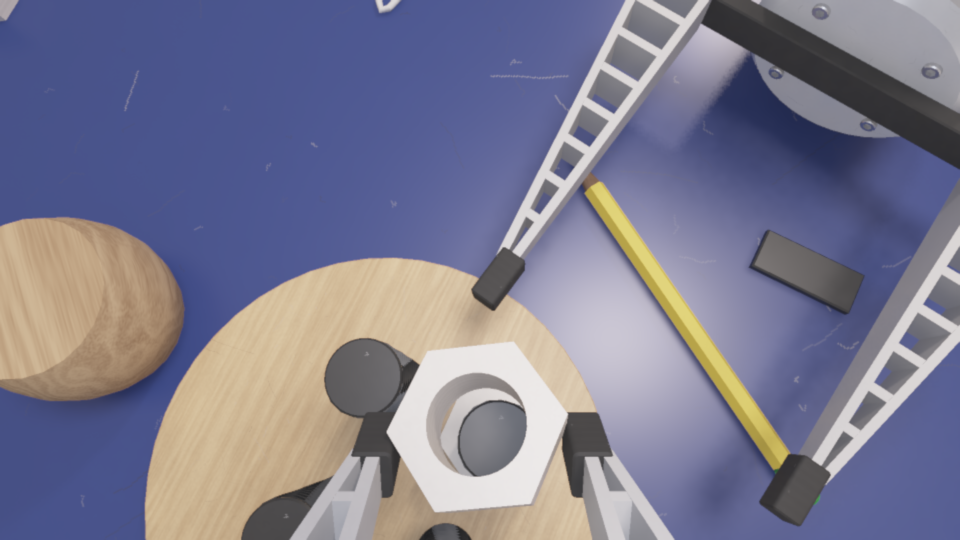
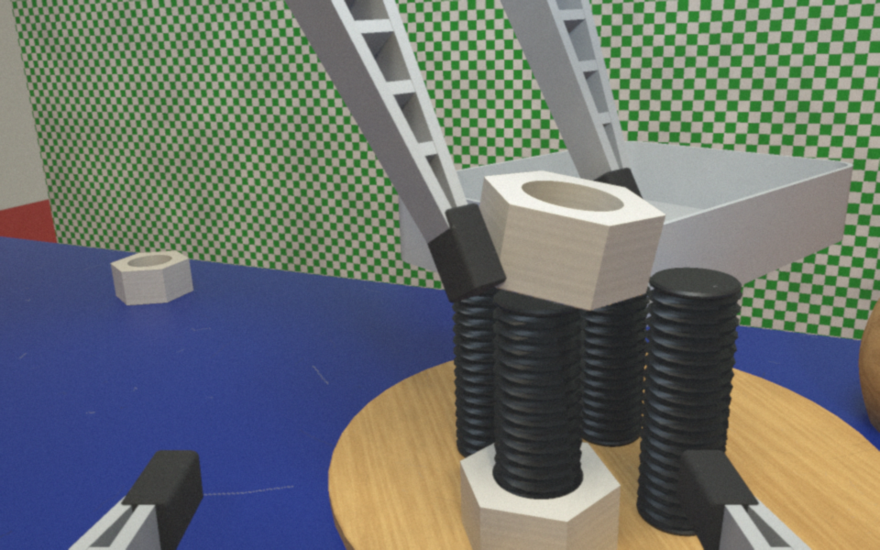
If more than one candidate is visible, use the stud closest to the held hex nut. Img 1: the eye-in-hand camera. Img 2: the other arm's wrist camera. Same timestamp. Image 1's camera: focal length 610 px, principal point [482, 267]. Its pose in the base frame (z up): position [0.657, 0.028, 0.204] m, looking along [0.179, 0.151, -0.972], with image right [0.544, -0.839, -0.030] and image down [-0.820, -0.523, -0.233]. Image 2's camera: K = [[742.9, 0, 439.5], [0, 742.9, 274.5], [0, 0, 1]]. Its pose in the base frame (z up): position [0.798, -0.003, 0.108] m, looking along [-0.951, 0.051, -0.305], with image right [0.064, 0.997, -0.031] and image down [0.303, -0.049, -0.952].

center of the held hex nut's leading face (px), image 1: [485, 433]
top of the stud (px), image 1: [498, 441]
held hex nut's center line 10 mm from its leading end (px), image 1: [480, 427]
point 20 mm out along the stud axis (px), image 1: [497, 446]
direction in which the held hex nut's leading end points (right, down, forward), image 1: [0.12, 0.38, 0.92]
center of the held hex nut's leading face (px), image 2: [556, 273]
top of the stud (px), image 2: [539, 295]
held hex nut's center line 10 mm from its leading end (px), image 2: [565, 228]
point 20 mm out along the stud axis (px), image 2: [540, 202]
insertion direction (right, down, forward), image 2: [0.03, 0.95, 0.31]
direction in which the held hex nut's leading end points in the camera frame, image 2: [-0.13, 0.92, 0.37]
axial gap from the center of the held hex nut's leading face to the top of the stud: 5 mm
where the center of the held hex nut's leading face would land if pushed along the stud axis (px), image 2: [555, 294]
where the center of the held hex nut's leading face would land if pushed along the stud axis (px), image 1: [485, 433]
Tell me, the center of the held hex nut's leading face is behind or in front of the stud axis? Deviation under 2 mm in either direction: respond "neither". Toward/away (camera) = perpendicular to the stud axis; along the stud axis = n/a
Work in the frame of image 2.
neither
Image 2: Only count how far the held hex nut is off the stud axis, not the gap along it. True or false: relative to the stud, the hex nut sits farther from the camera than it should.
True
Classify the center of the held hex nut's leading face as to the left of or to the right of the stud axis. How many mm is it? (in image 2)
3 mm right
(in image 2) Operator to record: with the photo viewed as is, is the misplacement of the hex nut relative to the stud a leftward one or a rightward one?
Rightward
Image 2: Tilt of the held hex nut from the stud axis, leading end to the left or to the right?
left
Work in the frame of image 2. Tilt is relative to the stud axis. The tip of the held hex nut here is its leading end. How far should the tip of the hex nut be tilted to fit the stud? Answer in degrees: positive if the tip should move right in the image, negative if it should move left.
+10°
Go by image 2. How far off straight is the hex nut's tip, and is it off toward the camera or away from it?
3°, away from the camera
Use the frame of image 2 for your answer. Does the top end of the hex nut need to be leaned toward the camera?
No
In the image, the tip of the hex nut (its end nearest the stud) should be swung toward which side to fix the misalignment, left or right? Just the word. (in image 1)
left
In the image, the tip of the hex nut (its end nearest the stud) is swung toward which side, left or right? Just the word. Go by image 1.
right
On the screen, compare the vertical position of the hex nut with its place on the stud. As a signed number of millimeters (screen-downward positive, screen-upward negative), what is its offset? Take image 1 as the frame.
-2 mm
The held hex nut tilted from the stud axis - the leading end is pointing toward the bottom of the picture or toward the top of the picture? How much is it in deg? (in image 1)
9° down
